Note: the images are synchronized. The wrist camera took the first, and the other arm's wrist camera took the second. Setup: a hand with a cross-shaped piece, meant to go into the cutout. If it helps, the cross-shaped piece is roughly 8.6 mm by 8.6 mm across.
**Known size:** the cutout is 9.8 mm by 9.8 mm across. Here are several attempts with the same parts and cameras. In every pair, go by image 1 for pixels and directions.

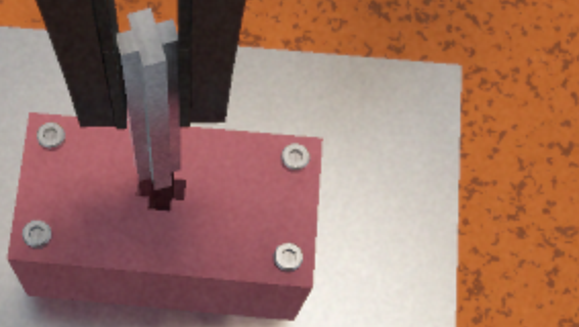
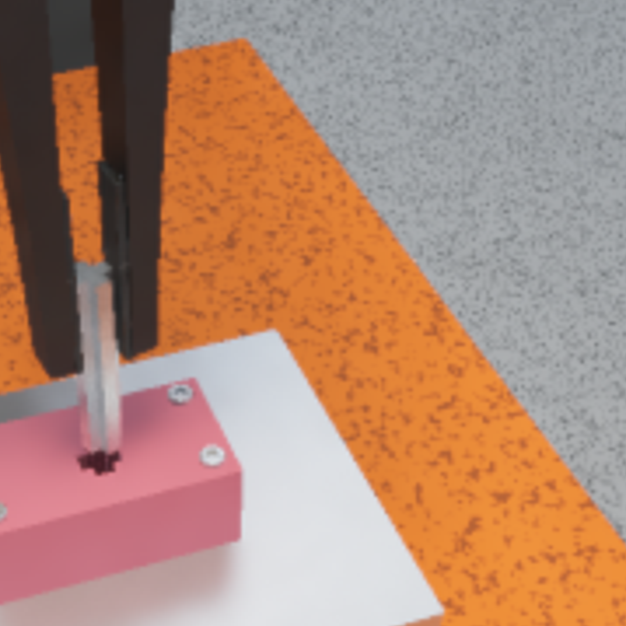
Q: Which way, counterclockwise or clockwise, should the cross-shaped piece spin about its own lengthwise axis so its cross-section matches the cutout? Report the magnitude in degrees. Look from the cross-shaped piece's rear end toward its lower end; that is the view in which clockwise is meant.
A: Clockwise, 21°
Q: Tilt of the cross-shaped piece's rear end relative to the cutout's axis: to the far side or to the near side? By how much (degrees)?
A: Near side, 2°
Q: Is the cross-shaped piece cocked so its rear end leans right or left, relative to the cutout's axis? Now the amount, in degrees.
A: Left, 1°
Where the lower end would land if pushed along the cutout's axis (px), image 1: (158, 182)

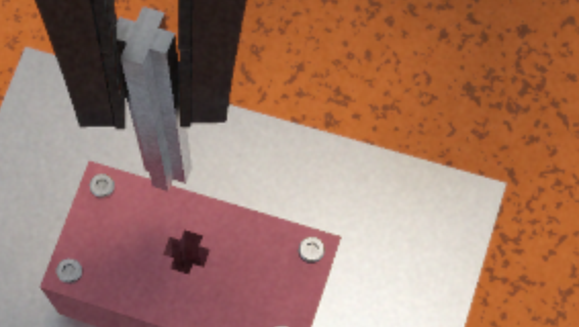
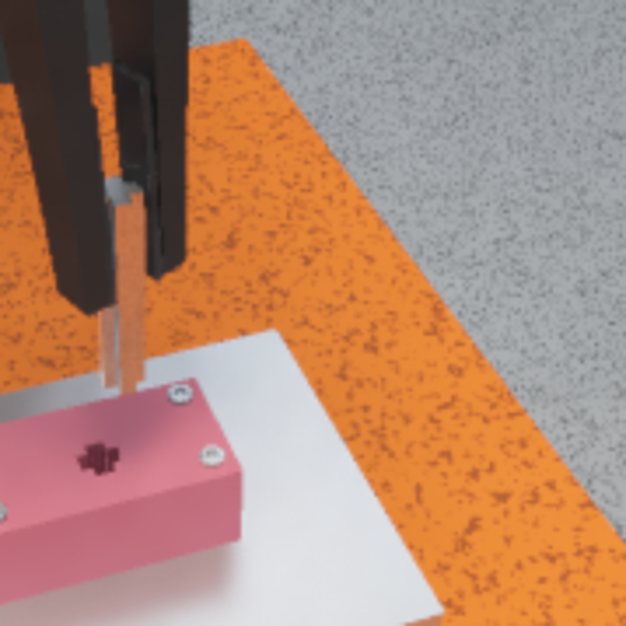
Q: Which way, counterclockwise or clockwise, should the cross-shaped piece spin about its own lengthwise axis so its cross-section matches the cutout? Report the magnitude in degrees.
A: Counterclockwise, 2°
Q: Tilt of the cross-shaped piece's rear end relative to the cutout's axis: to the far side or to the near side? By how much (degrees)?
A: Far side, 1°
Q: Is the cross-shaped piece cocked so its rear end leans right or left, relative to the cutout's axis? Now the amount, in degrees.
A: Left, 2°
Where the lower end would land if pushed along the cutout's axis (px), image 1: (174, 221)

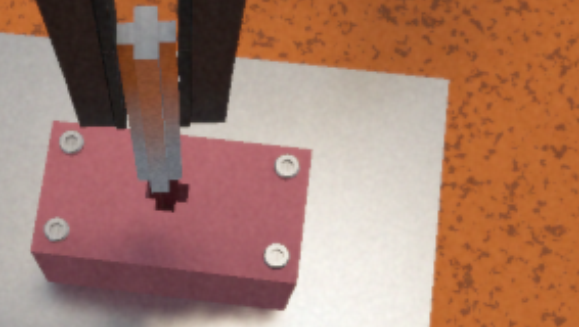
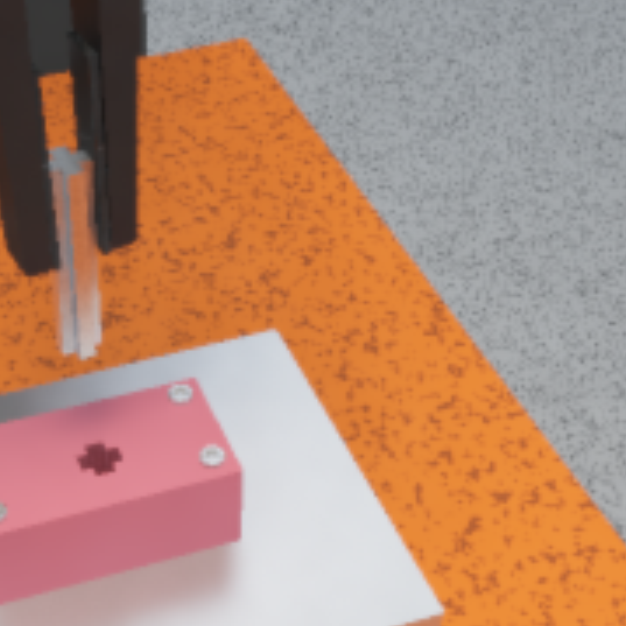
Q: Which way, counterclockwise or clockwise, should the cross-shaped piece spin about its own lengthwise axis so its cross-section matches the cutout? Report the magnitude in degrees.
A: Clockwise, 9°
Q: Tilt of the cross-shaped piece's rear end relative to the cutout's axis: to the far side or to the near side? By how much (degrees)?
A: Far side, 2°
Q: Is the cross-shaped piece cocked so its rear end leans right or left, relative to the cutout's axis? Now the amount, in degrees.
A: Left, 1°
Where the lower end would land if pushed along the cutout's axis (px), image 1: (163, 222)
